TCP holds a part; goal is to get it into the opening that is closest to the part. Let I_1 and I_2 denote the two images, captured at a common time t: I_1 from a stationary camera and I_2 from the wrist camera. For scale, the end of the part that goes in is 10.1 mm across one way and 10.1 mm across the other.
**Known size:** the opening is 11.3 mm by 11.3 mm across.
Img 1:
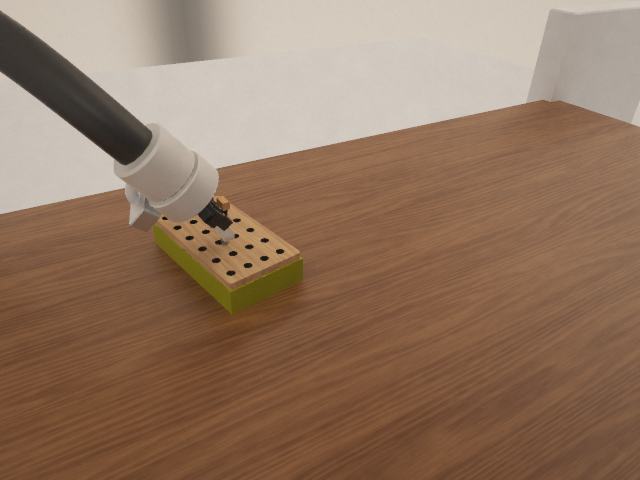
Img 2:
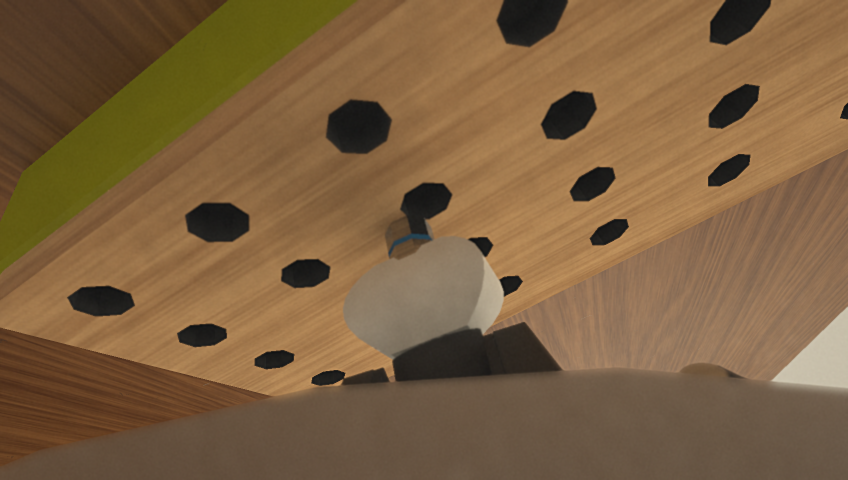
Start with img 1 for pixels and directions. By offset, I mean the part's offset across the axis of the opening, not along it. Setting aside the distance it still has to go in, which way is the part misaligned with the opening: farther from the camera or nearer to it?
Nearer
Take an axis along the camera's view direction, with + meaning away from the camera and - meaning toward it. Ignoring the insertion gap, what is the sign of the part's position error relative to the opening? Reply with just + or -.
-
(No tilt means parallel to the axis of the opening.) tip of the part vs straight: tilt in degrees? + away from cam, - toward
+3°
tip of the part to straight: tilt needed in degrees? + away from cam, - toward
-3°
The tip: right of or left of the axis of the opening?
Right
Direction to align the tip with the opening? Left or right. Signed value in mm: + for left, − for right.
7.5
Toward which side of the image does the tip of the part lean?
Left
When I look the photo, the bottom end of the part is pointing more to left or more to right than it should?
left
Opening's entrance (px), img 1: (219, 242)
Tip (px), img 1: (224, 243)
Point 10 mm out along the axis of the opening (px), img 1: (218, 236)
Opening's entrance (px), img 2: (426, 201)
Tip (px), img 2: (407, 229)
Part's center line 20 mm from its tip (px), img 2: (425, 304)
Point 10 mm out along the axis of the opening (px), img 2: (438, 235)
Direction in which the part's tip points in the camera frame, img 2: [-0.21, -0.78, 0.59]
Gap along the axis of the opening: 0.5 mm
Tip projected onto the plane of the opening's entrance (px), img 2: (407, 228)
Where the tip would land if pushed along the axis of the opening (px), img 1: (224, 243)
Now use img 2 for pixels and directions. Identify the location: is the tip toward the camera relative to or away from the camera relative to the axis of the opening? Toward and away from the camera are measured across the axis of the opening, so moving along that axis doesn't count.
Away
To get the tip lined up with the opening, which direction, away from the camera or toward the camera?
Toward
